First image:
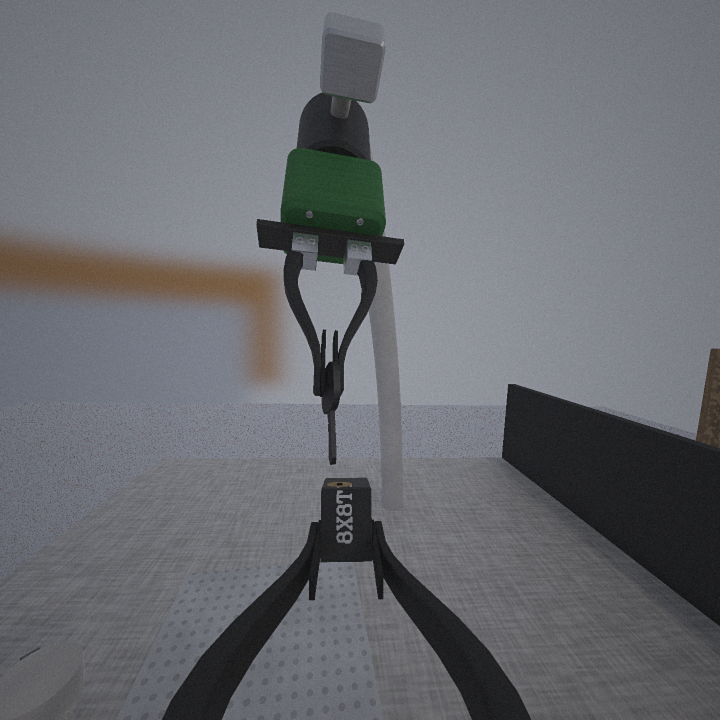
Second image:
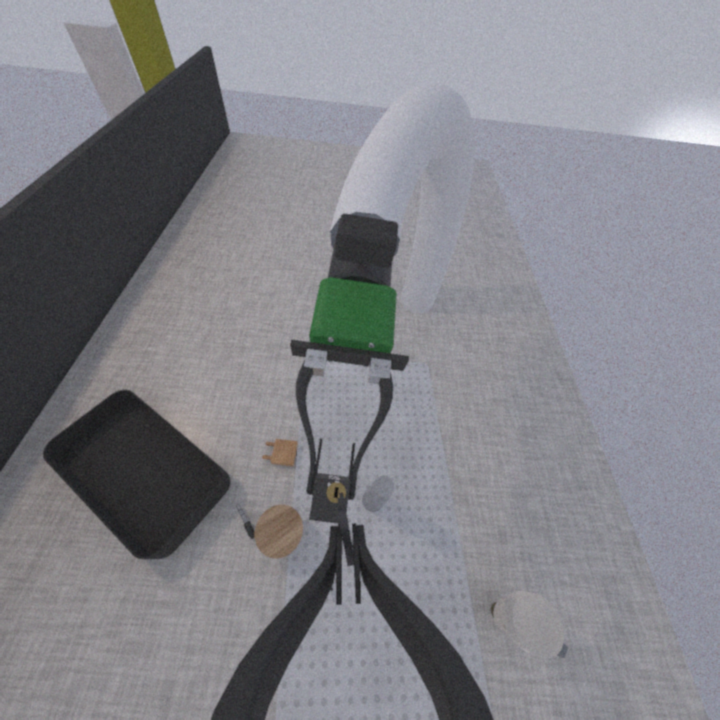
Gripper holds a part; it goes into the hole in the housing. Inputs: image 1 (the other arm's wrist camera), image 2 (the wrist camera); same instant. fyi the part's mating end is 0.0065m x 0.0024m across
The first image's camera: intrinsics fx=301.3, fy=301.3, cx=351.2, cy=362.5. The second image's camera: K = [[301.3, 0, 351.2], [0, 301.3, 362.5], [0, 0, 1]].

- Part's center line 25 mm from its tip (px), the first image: (331, 415)
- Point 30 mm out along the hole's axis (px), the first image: (339, 422)

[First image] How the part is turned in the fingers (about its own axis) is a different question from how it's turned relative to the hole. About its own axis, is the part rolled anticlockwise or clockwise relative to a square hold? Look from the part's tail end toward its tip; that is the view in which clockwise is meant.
Anticlockwise
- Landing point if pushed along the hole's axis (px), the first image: (332, 484)
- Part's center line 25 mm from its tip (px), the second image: (343, 514)
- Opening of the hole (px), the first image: (339, 484)

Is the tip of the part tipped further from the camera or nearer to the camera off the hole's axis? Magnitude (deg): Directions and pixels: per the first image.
13 degrees nearer

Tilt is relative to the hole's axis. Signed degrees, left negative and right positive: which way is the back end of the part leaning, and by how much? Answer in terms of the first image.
-3°
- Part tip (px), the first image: (332, 464)

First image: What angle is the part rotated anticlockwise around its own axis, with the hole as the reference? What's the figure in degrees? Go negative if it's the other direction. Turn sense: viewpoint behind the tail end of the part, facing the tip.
18

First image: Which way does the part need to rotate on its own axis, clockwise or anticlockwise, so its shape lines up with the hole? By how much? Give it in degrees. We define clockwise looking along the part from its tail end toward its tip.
18 degrees clockwise
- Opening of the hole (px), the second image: (336, 492)
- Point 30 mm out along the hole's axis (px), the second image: (336, 501)
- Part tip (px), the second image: (341, 495)
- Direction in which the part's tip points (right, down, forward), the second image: [-0.08, 0.03, 1.00]
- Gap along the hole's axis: 9 mm
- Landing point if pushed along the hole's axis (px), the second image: (341, 493)

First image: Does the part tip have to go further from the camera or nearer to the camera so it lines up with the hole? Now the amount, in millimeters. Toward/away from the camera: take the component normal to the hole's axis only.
0 mm
